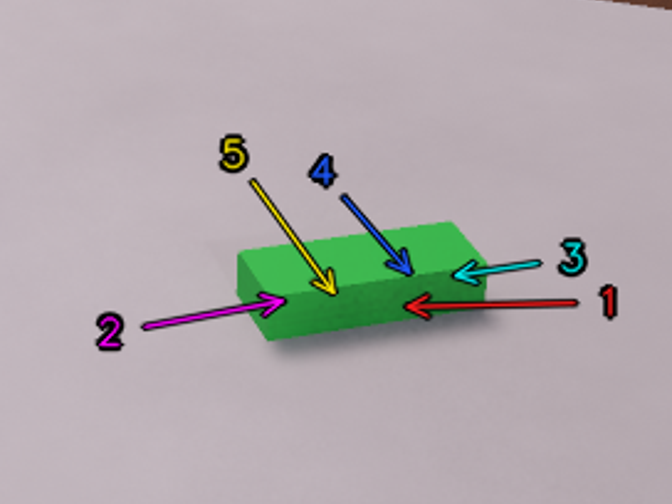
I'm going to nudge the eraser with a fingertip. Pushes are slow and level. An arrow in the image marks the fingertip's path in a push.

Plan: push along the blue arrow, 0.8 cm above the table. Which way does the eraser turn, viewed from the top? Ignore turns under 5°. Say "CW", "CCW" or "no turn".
CW
